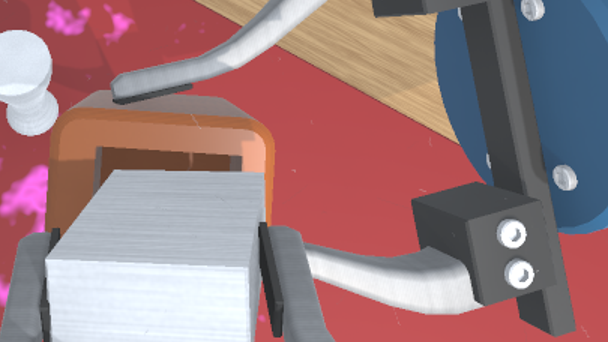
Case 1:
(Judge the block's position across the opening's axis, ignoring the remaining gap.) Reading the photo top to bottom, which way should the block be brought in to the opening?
Toward the top

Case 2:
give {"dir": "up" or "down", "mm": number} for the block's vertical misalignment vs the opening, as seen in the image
{"dir": "down", "mm": 1.8}

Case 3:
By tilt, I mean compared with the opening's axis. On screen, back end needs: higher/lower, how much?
Higher, 9°

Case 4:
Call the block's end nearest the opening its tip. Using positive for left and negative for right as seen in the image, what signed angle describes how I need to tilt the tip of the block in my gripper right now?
11°

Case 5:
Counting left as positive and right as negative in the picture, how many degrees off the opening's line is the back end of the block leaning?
11°

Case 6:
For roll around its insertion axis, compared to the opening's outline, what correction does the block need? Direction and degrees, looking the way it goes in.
Clockwise 5°

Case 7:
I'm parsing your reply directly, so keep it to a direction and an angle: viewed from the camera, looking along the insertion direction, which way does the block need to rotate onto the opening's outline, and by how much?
clockwise 5°

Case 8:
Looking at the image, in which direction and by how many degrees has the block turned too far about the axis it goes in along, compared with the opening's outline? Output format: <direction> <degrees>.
counterclockwise 5

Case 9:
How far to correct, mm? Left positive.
3.5 mm
